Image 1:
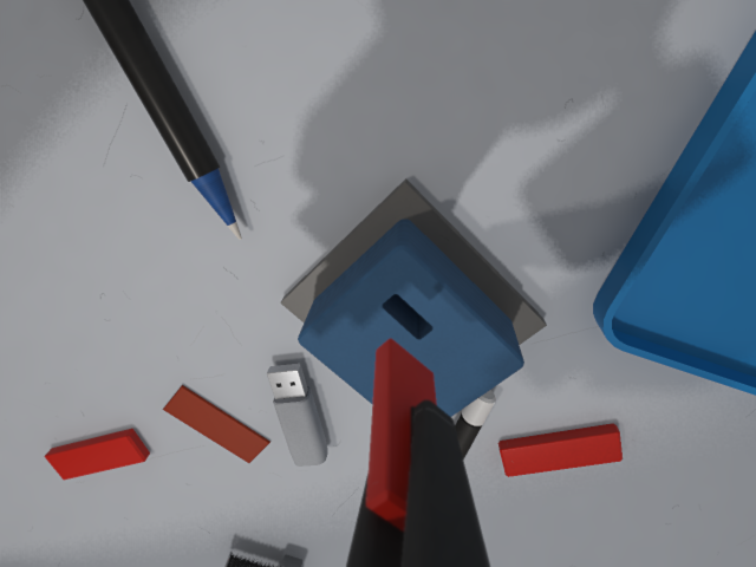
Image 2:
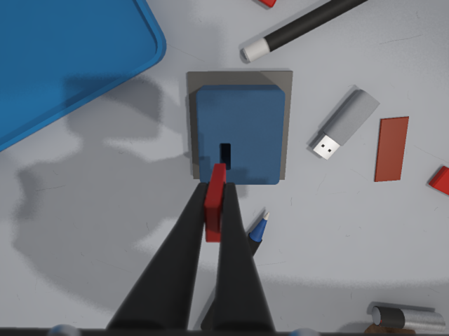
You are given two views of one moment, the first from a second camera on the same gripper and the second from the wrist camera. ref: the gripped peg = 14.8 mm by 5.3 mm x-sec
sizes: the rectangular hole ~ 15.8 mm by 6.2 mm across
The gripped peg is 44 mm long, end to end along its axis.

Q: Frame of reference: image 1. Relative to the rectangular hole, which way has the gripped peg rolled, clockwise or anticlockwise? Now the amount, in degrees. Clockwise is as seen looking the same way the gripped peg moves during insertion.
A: anticlockwise, 1 deg

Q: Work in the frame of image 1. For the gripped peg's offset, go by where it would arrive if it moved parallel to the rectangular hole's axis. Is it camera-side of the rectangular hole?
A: Yes.

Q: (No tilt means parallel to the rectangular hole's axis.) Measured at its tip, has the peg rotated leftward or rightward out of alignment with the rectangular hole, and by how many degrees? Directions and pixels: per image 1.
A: Leftward, 3°
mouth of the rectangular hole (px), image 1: (407, 317)
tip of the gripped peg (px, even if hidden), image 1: (405, 360)
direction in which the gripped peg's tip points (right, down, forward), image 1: [0.03, -0.46, 0.89]
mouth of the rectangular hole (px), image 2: (225, 156)
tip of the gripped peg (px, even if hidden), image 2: (220, 177)
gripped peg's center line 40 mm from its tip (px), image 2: (213, 219)
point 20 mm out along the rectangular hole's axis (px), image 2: (223, 171)
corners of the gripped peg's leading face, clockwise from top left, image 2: (216, 164), (224, 164), (224, 190), (216, 190)
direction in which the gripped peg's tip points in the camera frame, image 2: [0.05, -0.33, 0.94]
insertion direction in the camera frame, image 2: [0.03, -0.38, 0.92]
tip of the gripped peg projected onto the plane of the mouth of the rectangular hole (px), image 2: (222, 159)
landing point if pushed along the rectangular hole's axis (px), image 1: (408, 310)

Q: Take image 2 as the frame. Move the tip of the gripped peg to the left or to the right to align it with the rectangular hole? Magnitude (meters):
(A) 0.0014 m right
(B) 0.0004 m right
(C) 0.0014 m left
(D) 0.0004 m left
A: A

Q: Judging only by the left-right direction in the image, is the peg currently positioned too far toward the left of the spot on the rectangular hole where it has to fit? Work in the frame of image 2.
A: Yes
